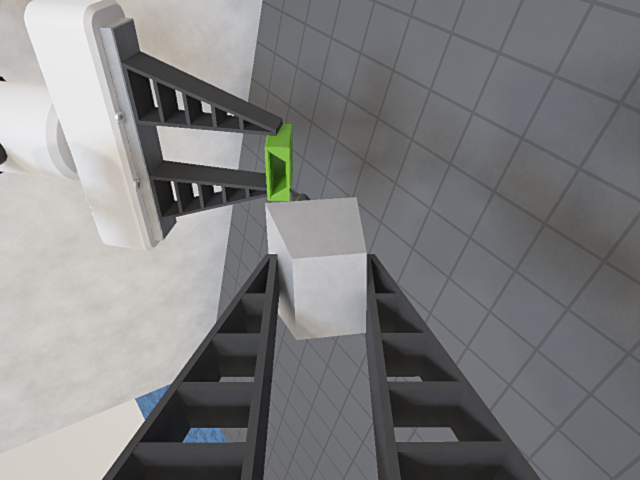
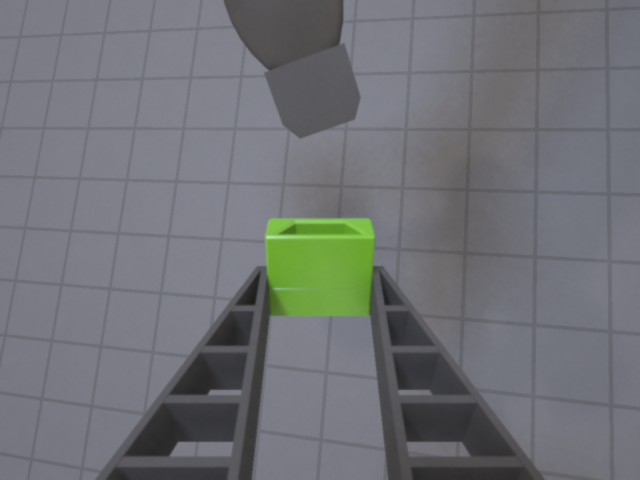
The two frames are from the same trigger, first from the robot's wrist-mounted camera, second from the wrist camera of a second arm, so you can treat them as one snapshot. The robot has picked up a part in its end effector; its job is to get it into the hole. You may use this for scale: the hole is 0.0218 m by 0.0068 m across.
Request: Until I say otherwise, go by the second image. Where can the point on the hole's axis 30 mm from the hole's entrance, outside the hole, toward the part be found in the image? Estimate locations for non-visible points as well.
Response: (320, 103)
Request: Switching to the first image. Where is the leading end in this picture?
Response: (296, 208)
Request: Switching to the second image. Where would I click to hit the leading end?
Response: (327, 128)
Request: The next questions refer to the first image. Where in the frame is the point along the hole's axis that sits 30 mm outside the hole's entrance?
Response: (272, 215)
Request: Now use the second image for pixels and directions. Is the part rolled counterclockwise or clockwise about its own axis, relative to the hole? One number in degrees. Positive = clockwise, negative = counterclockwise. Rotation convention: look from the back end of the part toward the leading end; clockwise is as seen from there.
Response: -1
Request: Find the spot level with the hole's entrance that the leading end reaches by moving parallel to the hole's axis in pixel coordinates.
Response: (326, 212)
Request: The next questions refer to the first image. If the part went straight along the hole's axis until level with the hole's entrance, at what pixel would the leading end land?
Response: (298, 179)
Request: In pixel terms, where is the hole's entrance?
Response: (278, 175)
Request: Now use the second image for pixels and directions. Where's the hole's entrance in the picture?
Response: (320, 227)
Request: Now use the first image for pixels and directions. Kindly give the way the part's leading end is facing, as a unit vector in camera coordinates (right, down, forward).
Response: [-0.15, -0.33, 0.93]
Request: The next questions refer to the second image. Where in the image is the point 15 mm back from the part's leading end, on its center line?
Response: (306, 65)
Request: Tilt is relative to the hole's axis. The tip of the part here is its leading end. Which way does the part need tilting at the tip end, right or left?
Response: Left
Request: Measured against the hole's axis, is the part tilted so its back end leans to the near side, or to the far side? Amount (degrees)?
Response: Far side, 9 deg
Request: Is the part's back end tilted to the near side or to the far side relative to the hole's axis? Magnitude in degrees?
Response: Far side, 9 deg
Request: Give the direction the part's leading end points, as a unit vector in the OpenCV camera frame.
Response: [0.32, 0.89, 0.31]
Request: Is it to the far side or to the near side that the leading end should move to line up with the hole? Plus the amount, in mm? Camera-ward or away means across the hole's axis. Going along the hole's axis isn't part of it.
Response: Near side, 8.6 mm
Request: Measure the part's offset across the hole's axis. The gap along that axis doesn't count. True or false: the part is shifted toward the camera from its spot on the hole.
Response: False
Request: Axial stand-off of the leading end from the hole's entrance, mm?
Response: 22.5 mm
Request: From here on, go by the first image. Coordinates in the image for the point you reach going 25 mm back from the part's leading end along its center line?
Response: (303, 228)
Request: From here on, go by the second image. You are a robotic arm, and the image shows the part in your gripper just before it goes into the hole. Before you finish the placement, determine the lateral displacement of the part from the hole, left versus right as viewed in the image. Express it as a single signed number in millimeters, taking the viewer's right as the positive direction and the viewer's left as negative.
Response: +1.7 mm
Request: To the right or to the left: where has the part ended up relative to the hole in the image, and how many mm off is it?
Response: To the right, 1.7 mm
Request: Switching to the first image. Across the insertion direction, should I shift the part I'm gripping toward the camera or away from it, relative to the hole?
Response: I should shift it toward the camera.
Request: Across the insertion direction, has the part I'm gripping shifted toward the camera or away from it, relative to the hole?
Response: It has shifted away from the camera.
